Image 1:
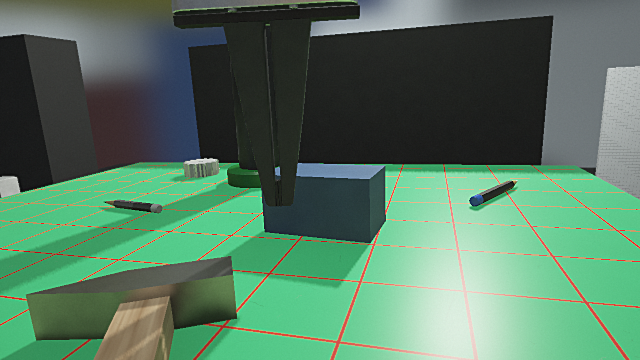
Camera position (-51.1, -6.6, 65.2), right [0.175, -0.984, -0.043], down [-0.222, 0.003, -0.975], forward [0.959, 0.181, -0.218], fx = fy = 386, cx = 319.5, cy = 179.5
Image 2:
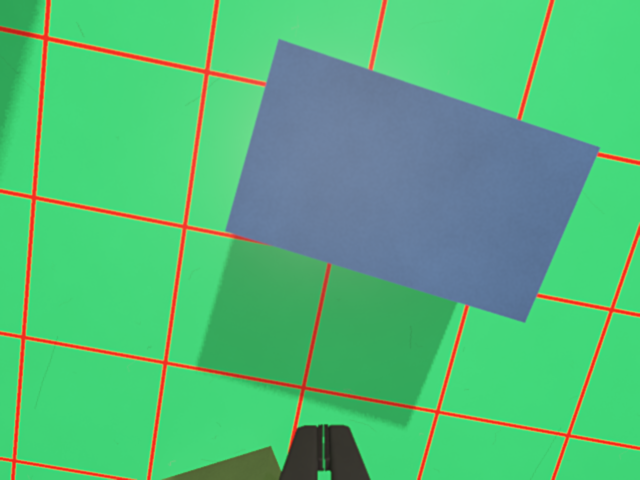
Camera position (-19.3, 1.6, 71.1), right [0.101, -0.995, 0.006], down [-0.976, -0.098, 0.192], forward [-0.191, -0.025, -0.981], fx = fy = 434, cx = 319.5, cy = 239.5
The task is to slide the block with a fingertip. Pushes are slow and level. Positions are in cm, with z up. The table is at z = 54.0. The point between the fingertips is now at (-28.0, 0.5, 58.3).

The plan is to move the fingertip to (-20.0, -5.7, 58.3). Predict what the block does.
It slides, and turns counterclockwise by about 35° (seen from above).

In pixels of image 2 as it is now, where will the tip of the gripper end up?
(559, 205)

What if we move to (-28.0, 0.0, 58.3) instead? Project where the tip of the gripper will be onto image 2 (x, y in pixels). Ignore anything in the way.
(337, 430)

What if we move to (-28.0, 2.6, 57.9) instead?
(260, 416)

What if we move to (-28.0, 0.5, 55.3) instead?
(322, 383)
